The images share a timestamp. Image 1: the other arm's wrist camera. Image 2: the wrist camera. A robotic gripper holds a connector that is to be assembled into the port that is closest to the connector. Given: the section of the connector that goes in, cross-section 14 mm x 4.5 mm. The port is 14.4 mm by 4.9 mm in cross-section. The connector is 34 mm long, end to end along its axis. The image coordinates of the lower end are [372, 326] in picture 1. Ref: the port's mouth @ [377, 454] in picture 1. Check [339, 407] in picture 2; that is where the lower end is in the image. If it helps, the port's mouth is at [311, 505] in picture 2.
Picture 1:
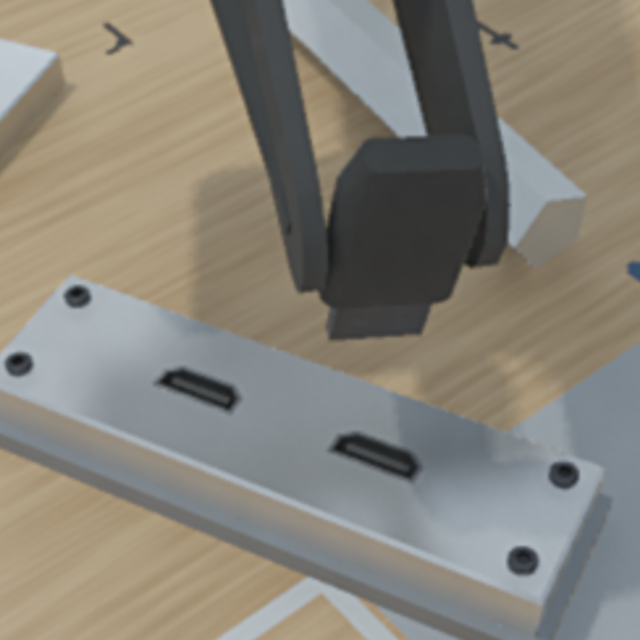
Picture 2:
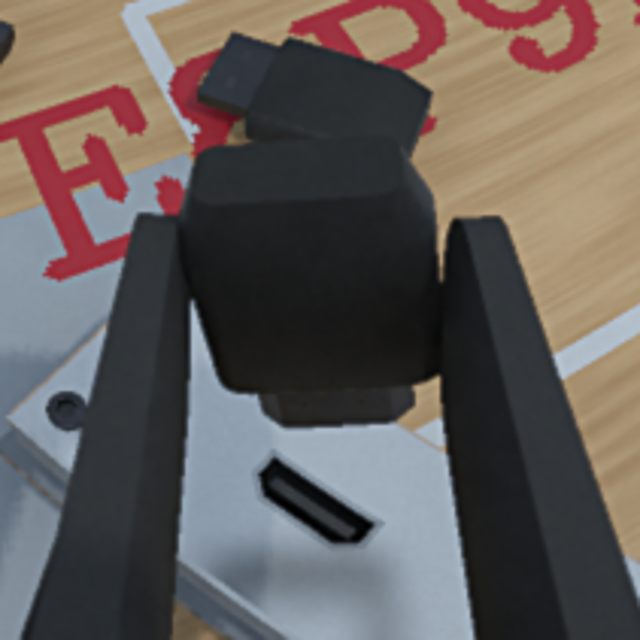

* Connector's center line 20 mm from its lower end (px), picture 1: [399, 233]
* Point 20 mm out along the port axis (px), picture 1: [381, 373]
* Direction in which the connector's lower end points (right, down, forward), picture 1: [-0.14, 0.50, 0.86]
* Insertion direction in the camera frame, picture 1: [0.01, 0.60, 0.80]
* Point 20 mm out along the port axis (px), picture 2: [315, 449]
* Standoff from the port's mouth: 31 mm
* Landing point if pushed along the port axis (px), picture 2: [327, 503]
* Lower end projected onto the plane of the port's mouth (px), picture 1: [367, 457]
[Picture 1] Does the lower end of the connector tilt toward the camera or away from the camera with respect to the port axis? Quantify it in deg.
Away, 5.8 degrees
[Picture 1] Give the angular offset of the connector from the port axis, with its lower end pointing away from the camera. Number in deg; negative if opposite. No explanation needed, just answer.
5.8
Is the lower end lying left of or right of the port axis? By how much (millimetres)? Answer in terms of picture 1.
Left, 2 mm
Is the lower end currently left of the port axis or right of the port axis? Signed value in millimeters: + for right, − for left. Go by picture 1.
-2
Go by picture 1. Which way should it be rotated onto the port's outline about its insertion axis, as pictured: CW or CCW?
CW
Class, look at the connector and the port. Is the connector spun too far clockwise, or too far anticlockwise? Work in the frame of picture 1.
anticlockwise
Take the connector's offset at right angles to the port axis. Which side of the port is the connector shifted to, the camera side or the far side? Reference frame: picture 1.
The camera side, 1 mm.
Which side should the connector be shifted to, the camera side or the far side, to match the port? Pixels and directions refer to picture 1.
The far side, 1 mm.
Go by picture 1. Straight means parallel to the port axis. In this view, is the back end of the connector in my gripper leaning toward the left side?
No
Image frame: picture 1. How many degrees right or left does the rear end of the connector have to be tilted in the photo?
8.9° left.
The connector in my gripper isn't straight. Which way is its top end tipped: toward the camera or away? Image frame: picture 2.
Away from the camera.
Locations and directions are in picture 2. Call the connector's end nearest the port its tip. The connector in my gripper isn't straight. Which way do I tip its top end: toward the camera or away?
Toward the camera.
